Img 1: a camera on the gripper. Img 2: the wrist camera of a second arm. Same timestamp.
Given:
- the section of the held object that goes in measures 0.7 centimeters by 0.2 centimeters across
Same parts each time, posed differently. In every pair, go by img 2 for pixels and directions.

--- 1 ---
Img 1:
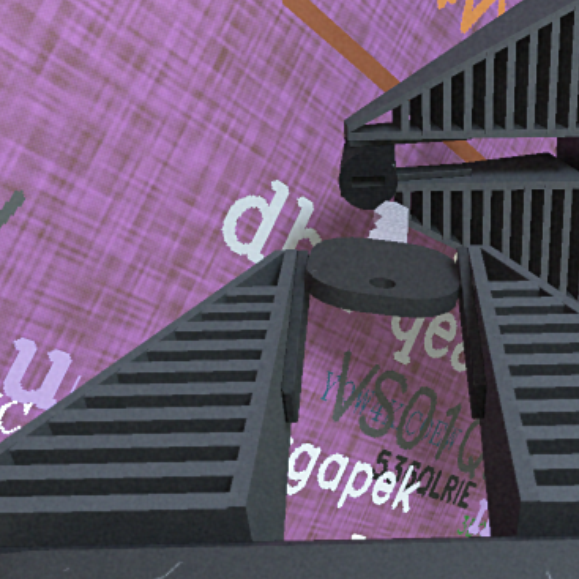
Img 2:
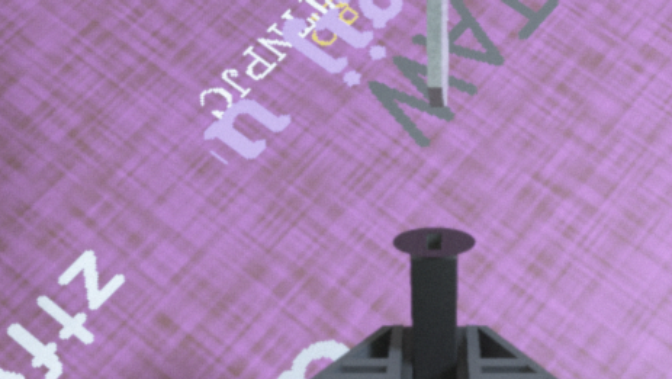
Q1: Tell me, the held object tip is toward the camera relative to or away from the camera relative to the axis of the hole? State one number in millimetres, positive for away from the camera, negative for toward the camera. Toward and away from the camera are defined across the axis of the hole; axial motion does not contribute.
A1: -4.7
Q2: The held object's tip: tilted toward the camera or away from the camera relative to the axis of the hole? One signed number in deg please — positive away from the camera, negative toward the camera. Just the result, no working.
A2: -2
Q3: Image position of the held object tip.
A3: (438, 106)
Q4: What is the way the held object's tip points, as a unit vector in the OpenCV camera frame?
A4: [0.00, 0.88, 0.47]

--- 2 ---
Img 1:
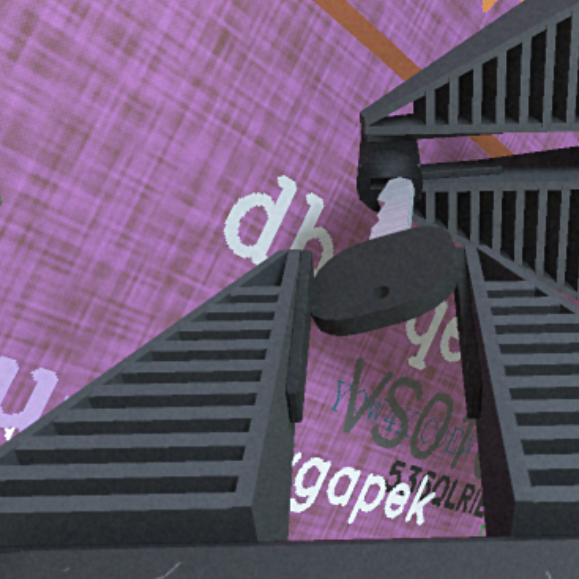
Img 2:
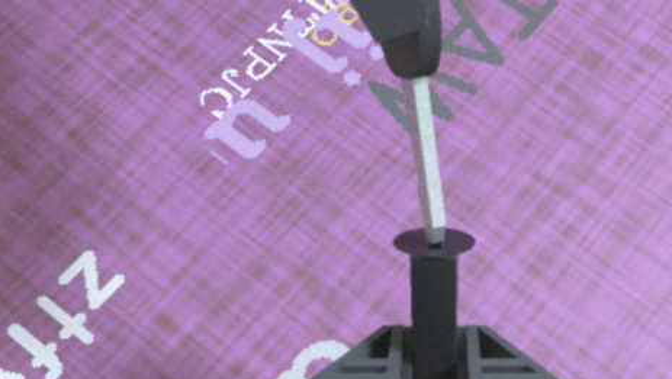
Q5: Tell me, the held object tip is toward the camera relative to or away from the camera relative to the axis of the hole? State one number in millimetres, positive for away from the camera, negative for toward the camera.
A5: -1.2
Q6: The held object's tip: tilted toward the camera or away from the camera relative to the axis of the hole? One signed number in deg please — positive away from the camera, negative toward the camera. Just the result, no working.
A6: -4
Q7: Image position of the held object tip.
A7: (435, 240)
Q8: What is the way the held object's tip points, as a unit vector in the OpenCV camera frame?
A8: [0.13, 0.89, 0.44]

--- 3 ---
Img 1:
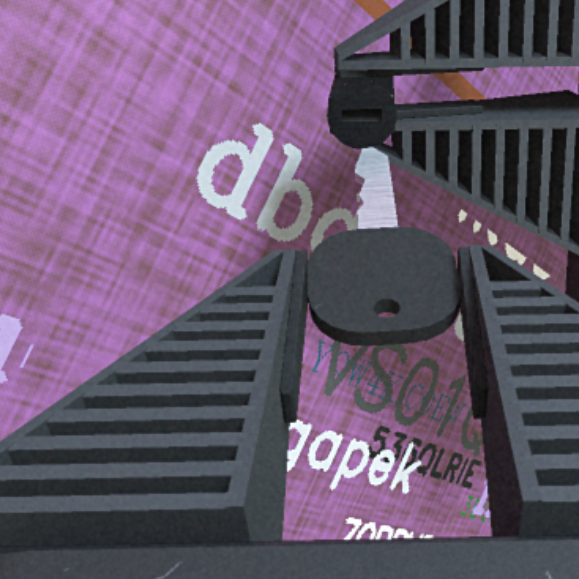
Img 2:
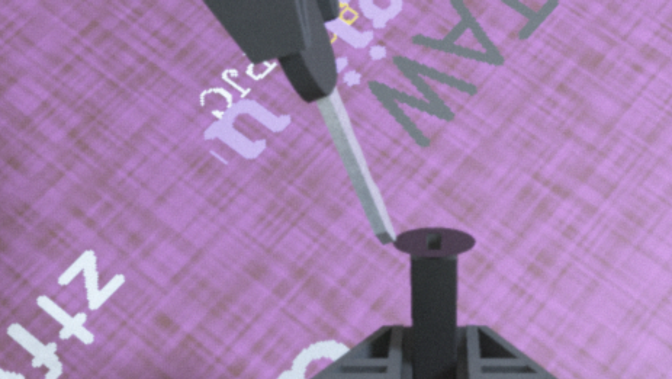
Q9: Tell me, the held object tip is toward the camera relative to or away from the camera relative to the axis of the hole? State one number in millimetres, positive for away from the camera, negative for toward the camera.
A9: -0.7
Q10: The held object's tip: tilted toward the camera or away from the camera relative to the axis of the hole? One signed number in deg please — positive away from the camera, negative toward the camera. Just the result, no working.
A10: 4
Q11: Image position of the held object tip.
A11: (389, 240)
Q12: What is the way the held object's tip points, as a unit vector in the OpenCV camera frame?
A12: [0.34, 0.78, 0.53]

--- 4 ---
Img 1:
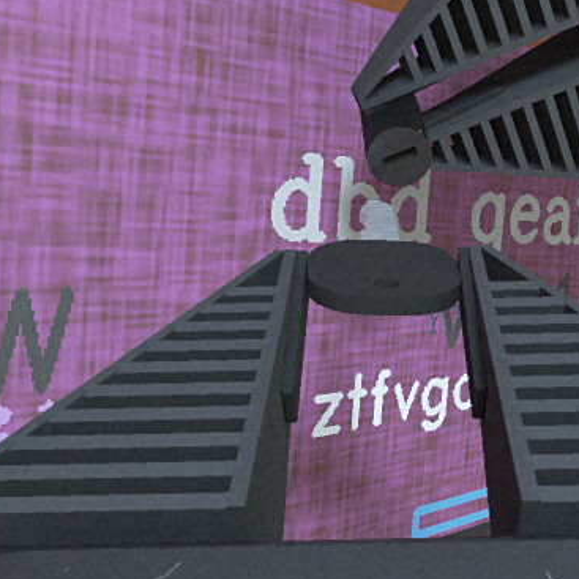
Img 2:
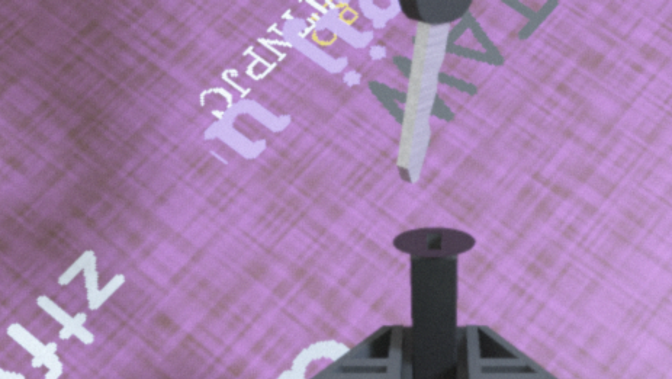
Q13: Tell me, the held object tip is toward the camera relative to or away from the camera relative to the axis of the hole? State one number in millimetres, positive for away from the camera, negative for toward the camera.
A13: 7.9
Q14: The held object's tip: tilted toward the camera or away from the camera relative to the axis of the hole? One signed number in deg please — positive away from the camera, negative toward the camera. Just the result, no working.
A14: 4
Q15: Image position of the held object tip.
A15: (409, 180)
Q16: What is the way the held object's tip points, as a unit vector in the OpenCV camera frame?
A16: [-0.17, 0.82, 0.54]

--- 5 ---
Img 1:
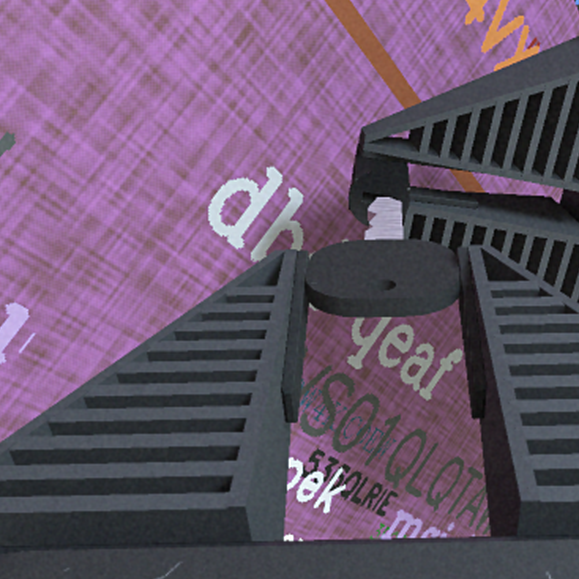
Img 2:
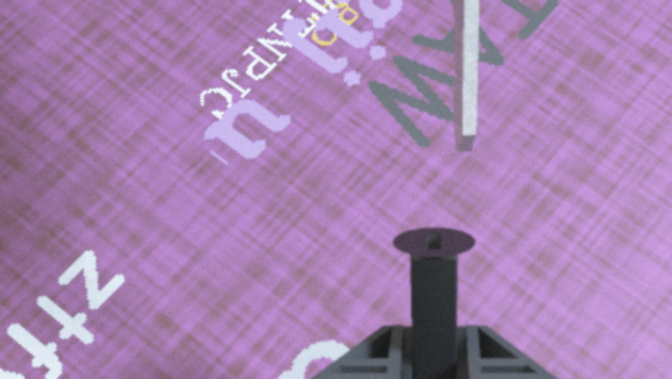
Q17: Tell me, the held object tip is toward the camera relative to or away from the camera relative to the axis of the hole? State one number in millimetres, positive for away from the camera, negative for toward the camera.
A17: 0.1
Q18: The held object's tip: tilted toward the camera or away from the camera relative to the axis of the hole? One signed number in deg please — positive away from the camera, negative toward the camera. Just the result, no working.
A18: 0
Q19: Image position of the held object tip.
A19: (463, 149)
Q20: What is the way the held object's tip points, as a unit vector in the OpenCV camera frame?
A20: [0.00, 0.87, 0.50]
